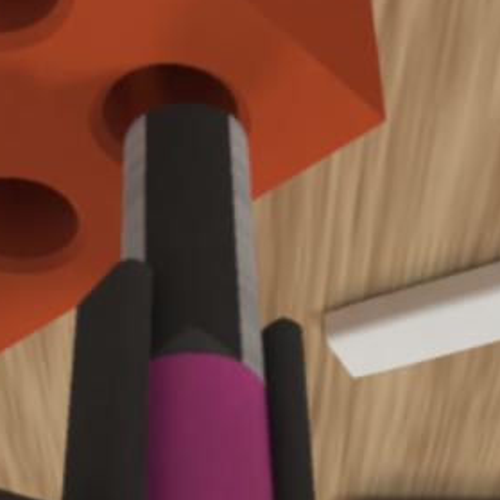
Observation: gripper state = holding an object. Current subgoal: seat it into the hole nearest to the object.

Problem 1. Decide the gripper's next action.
Tilt the object's tail end 3° left, pivoting on its tip. Shift the object 2.0 mm left and 3.1 mm away from the camera. Then push it straight in.

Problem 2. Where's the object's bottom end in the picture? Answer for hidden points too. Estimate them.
(185, 143)

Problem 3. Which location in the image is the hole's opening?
(169, 123)

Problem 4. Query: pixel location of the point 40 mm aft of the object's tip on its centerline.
(192, 451)

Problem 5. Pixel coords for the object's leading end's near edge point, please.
(188, 100)

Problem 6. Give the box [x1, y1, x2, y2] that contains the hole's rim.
[101, 72, 238, 170]

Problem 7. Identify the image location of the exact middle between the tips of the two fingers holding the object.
(190, 312)

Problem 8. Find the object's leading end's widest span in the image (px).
122 px

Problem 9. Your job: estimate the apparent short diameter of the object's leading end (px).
84 px

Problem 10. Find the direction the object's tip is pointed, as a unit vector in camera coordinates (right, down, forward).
[-0.02, -0.73, 0.68]

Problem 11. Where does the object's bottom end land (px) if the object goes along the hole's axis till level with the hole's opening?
(187, 105)
